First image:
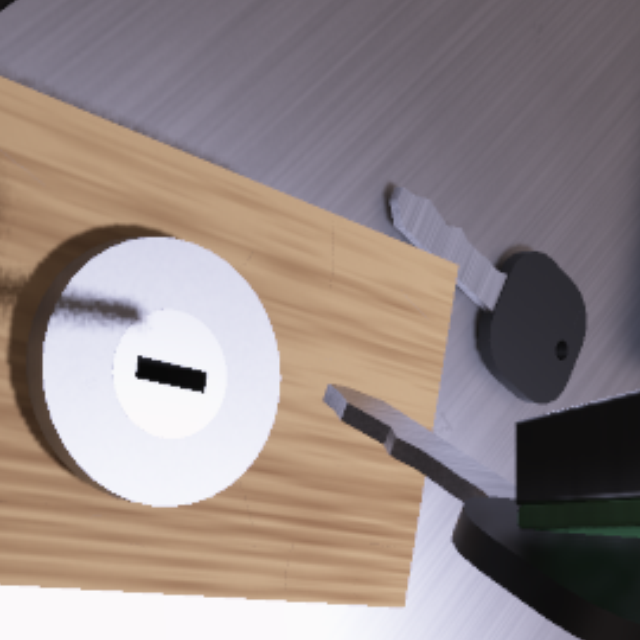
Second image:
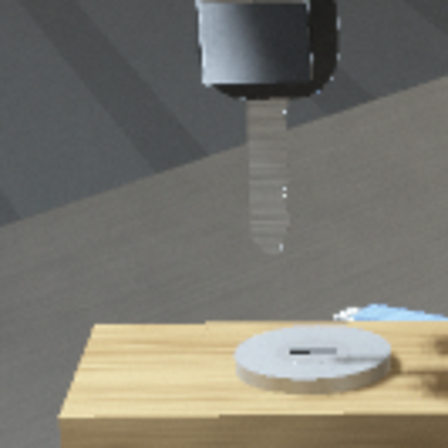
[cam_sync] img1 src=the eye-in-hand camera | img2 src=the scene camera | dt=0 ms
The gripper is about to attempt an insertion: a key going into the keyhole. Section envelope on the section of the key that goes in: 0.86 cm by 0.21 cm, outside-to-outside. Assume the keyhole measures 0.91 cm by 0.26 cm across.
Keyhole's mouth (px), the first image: (172, 374)
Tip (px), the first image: (334, 393)
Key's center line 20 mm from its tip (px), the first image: (451, 470)
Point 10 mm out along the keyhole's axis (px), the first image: (225, 380)
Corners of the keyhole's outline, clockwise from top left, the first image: (137, 355), (207, 371), (204, 393), (134, 378)
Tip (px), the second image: (274, 254)
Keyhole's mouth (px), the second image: (312, 351)
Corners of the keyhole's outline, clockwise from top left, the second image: (290, 349), (336, 348), (335, 353), (289, 354)
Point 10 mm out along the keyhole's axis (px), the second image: (310, 303)
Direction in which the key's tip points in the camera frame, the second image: [0.02, 1.00, 0.07]
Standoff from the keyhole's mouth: 20.5 mm
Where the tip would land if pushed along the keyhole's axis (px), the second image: (279, 352)
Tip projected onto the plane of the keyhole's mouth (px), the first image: (220, 382)
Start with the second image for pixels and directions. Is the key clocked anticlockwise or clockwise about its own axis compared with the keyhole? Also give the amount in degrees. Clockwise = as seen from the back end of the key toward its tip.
3.0 deg anticlockwise
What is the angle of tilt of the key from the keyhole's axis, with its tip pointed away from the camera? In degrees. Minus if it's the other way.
-18.9
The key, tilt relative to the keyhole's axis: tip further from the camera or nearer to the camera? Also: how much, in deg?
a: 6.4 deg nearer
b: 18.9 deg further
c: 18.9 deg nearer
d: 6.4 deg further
c
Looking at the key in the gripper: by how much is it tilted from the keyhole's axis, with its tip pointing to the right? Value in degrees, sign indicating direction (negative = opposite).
-1.3
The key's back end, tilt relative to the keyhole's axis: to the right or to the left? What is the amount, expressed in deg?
1.3 deg right
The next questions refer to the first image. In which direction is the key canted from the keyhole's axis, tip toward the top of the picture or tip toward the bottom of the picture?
Up
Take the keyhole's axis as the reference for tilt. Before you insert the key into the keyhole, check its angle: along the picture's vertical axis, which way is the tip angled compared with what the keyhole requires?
Up
